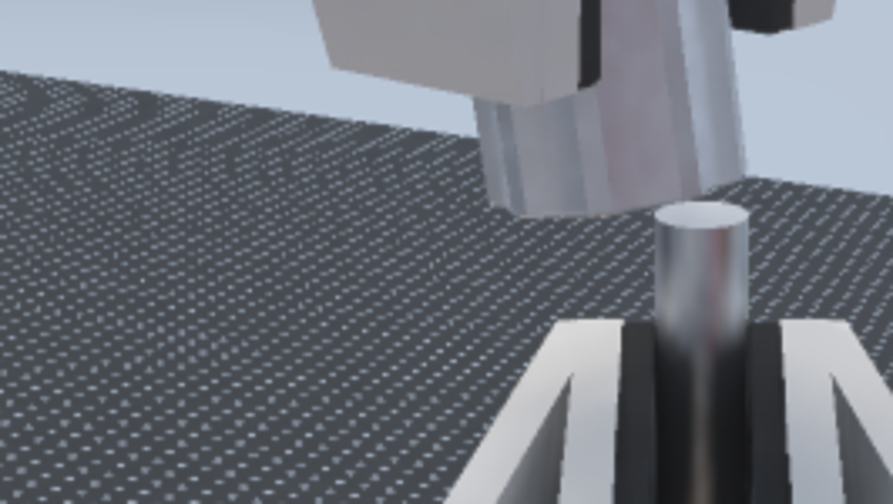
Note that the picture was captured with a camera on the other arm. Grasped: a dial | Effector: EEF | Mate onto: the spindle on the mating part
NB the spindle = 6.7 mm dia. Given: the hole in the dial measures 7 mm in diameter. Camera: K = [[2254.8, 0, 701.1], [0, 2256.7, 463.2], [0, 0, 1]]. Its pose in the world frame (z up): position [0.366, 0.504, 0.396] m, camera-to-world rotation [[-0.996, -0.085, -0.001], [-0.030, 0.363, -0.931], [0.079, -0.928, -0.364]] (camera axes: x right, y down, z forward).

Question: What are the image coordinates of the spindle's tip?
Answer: (701, 214)

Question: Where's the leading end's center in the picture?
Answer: (619, 186)

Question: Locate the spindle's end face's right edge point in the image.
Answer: (748, 214)

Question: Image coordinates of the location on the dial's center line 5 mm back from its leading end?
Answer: (609, 114)

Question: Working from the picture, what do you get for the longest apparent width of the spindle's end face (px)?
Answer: 93 px

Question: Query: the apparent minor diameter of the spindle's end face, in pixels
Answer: 27 px

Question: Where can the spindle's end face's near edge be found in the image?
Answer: (702, 228)

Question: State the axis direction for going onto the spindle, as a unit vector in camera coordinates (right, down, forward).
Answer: [0.00, 0.92, 0.39]

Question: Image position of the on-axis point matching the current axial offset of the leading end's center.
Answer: (701, 159)

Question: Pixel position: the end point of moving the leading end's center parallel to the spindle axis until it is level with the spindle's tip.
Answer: (620, 244)

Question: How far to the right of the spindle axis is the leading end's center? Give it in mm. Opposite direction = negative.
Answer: -5.7

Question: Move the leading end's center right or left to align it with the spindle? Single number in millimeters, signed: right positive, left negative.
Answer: 5.7

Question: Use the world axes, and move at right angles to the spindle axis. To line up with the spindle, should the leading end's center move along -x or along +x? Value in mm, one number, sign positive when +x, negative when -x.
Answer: -5.3

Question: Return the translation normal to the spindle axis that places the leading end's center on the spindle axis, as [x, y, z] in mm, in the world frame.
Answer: [-5.3, -7.2, 0.6]

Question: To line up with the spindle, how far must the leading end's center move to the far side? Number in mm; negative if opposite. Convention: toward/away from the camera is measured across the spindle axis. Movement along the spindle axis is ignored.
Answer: 7.0

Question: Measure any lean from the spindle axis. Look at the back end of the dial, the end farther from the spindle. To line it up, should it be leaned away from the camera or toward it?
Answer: Toward it

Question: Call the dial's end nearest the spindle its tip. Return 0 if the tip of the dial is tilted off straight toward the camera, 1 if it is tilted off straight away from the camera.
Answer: 0

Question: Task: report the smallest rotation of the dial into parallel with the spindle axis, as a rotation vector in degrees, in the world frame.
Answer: [-4, -7, 0]

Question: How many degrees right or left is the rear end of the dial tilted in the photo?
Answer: 7.1° left.

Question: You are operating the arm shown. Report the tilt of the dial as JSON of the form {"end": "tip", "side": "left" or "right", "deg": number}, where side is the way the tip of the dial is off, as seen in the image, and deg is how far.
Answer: {"end": "tip", "side": "right", "deg": 7.1}
